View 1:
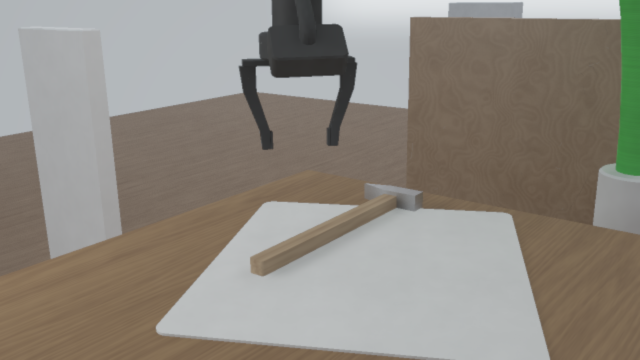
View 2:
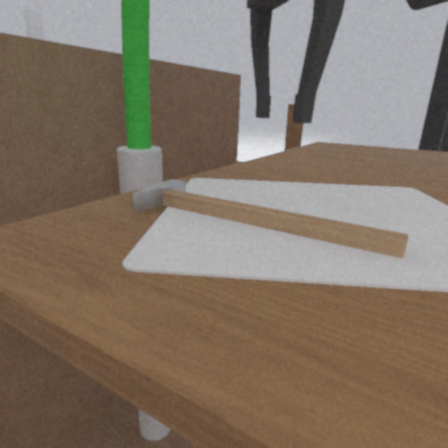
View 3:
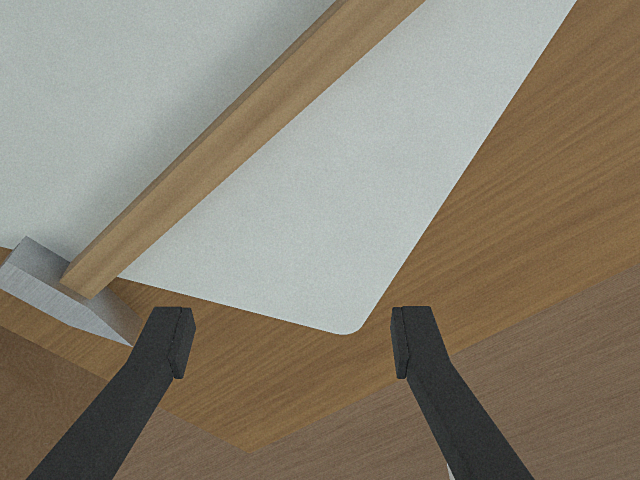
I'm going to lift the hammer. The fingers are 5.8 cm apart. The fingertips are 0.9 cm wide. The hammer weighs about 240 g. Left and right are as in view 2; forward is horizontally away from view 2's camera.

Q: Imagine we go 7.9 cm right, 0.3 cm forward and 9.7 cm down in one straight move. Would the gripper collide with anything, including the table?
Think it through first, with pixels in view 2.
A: Path of the gripper's tip: (279, 120) to (358, 234)
Height above the table: 10.0 cm to 0.3 cm
After 11.0 cm, a finger hits the hammer at (373, 234).
Answer: Yes.
